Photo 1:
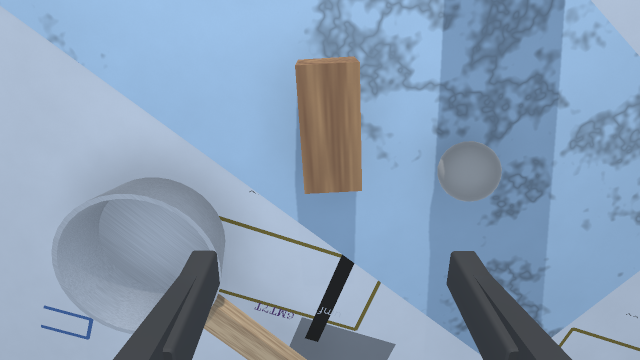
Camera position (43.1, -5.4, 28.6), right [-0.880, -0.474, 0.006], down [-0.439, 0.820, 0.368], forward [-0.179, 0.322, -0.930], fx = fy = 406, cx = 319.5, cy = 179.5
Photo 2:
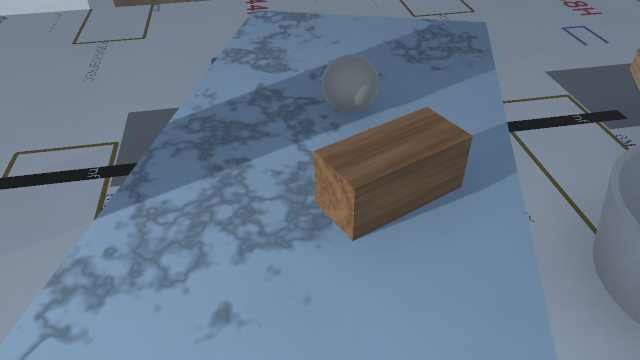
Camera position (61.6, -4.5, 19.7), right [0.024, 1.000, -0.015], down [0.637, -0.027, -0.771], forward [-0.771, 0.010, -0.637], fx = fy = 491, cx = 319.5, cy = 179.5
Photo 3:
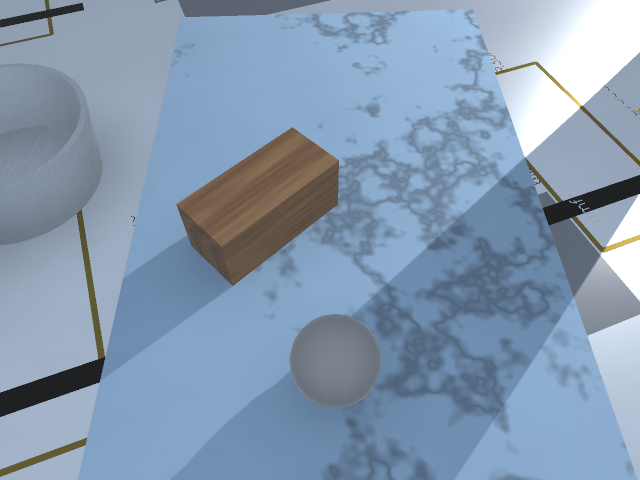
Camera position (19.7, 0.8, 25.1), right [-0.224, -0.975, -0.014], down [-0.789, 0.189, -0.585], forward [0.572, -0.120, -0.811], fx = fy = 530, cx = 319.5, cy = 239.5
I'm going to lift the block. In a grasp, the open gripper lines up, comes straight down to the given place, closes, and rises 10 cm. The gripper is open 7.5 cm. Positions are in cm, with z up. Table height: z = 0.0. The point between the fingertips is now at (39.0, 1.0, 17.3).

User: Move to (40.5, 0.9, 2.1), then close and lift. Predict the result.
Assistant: It's held firmly, and lifts cleanly.

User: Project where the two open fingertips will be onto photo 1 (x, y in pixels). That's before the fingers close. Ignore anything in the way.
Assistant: (251, 129) and (363, 129)

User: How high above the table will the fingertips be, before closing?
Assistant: 2.1 cm

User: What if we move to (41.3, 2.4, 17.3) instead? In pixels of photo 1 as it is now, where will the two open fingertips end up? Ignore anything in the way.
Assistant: (137, 272) and (366, 272)

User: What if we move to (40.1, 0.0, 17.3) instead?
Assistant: (199, 230) and (438, 230)
